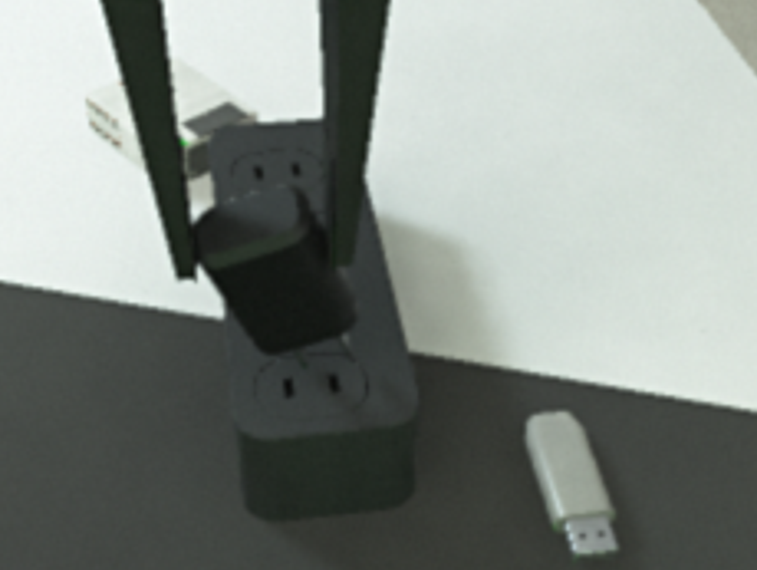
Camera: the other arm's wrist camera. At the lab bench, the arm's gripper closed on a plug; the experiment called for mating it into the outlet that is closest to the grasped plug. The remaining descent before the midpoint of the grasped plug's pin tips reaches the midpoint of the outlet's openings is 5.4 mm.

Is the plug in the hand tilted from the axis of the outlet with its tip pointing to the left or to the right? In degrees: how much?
16° right
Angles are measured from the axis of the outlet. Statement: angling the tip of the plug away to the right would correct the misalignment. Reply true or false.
false
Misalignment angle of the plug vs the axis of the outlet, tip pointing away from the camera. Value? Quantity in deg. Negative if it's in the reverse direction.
15
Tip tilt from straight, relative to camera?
15° away from the camera.
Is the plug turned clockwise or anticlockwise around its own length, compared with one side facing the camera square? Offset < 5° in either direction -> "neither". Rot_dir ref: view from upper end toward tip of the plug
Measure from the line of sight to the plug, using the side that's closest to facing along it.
Clockwise
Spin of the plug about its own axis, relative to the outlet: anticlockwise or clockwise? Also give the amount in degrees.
0°
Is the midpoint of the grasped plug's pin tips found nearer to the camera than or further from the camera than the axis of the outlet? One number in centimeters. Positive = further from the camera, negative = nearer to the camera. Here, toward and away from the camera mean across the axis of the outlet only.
0.71
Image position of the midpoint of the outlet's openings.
(311, 385)
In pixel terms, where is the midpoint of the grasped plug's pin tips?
(326, 353)
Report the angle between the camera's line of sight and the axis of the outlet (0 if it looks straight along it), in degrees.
45
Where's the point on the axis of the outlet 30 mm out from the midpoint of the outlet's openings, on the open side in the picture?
(308, 304)
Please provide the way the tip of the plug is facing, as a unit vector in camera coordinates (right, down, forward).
[0.26, 0.48, 0.84]
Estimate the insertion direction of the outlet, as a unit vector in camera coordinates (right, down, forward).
[-0.01, 0.71, 0.70]
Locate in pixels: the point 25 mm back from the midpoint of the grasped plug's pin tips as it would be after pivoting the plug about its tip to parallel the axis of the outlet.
(324, 285)
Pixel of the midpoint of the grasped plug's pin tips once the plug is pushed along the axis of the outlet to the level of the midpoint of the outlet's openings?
(326, 367)
